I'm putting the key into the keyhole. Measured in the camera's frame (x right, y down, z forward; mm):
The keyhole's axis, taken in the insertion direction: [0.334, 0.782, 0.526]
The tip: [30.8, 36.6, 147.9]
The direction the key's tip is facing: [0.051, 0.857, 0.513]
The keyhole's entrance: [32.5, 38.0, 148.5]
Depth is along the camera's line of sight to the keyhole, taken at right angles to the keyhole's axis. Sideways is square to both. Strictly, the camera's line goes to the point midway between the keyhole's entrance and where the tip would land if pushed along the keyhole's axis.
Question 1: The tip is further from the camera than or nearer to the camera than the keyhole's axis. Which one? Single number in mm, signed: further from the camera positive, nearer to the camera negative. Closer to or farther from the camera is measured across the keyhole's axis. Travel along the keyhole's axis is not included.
0
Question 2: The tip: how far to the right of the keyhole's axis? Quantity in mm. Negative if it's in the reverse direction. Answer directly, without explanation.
-1
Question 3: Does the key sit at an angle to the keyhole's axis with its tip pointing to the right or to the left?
left
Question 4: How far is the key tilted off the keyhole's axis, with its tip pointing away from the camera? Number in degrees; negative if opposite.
-2
